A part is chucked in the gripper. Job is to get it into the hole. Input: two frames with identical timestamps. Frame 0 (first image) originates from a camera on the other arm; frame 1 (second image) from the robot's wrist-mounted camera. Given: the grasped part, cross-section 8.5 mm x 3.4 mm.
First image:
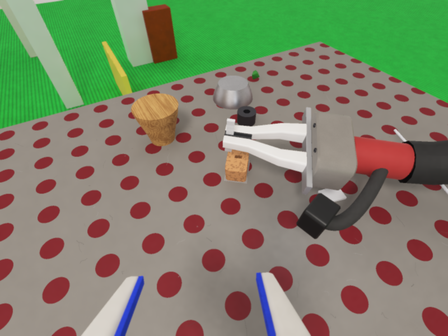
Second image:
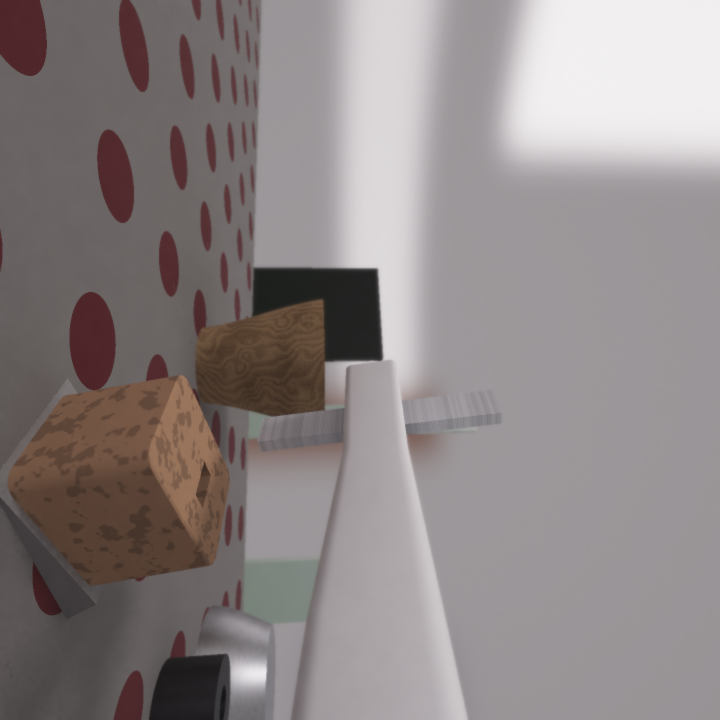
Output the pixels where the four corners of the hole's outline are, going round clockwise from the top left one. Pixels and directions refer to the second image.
(204, 461), (210, 475), (202, 508), (195, 494)
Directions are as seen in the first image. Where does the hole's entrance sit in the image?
(238, 156)
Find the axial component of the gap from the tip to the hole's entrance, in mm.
12.3 mm
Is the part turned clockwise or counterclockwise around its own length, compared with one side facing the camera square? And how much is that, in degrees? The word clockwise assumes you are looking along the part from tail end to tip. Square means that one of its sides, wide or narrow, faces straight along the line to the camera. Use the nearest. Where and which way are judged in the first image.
Unclear from this view: probably between 31° clockwise and 12° counterclockwise. I'd look again from closer, or from another side.
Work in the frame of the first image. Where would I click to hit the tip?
(228, 150)
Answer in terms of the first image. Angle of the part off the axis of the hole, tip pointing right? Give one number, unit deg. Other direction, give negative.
-5
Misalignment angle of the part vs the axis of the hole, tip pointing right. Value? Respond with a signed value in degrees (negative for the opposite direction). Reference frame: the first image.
-5
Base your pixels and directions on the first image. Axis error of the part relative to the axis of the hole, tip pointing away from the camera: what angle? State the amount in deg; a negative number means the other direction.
1
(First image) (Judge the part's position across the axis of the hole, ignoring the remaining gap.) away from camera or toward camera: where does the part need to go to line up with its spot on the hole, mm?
toward camera, 1.7 mm
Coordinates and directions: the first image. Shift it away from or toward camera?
Toward
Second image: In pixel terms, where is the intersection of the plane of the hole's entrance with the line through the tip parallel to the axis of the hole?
(213, 443)
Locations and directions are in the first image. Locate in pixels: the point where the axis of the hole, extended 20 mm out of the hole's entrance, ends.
(238, 147)
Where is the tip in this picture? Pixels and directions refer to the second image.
(262, 434)
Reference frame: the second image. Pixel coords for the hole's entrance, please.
(203, 484)
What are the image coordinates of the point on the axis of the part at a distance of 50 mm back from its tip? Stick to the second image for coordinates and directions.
(467, 409)
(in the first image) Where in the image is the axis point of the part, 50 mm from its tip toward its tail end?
(230, 124)
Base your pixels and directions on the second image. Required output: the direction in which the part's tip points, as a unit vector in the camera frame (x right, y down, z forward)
[-0.99, 0.13, 0.08]
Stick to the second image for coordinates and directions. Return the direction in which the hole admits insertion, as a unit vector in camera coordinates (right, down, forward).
[-0.98, 0.17, 0.02]
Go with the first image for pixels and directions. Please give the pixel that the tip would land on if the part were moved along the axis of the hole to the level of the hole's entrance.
(228, 155)
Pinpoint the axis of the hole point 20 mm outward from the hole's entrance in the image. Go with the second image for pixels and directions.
(291, 469)
